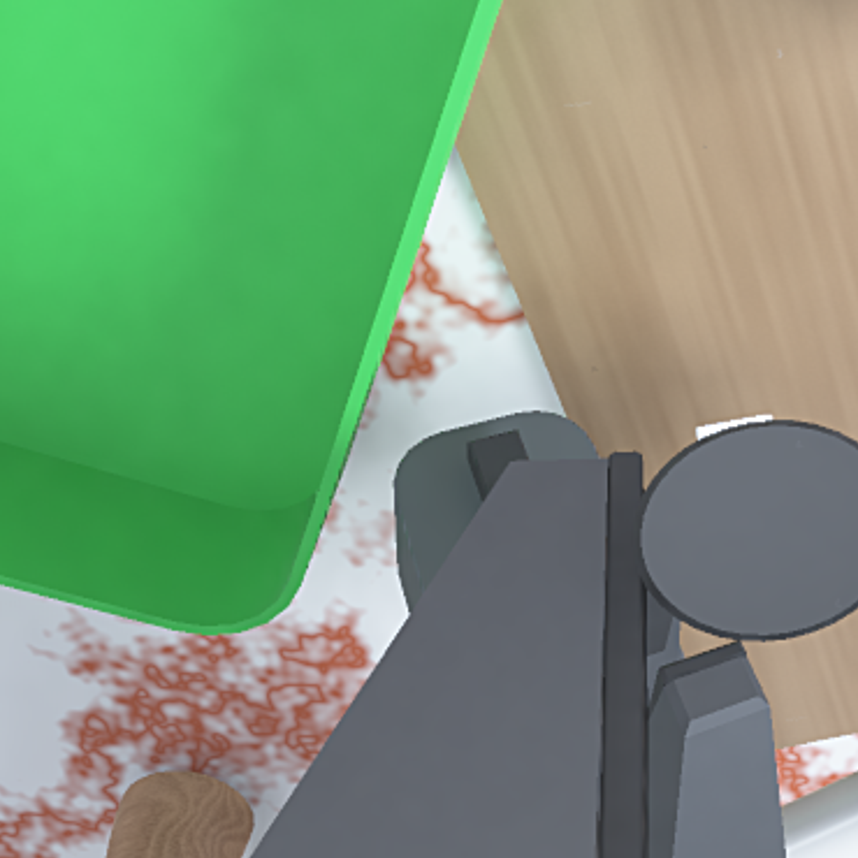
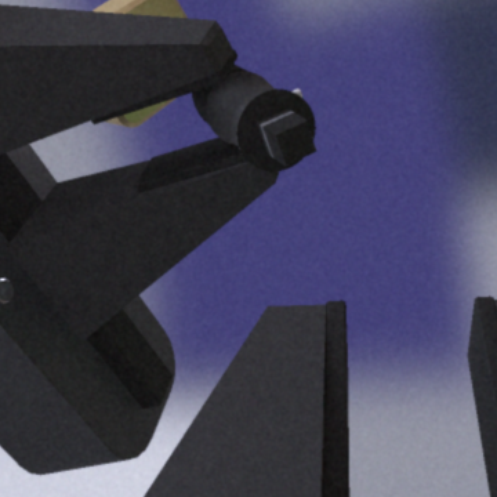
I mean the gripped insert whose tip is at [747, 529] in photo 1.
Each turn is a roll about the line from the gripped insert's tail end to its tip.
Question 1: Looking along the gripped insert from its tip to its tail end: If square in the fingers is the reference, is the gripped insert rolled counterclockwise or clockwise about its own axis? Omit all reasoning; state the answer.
Clockwise

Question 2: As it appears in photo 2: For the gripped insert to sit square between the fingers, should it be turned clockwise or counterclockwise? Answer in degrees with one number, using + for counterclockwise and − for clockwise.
8
